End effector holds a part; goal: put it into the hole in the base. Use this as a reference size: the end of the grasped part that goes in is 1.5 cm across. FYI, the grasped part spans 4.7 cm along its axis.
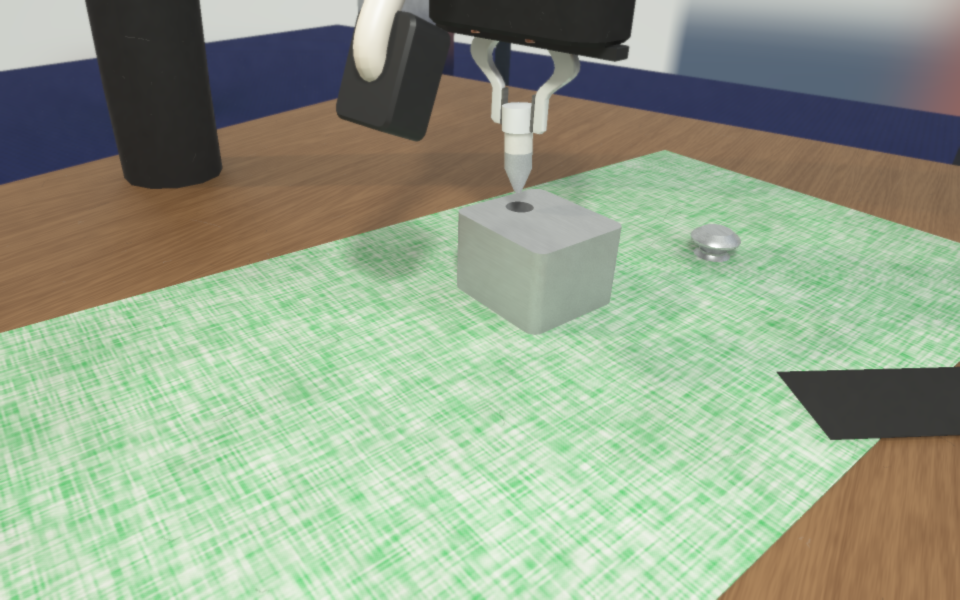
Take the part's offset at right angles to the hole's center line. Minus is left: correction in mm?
1.6 mm
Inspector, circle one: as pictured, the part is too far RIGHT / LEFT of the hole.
Left
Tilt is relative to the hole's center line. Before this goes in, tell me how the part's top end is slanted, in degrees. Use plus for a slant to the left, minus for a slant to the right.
+3°
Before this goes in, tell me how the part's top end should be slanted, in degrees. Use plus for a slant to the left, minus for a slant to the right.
-3°
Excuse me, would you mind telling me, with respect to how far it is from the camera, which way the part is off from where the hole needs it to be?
Too near the camera
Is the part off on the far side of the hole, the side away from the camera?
No
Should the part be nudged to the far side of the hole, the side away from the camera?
Yes
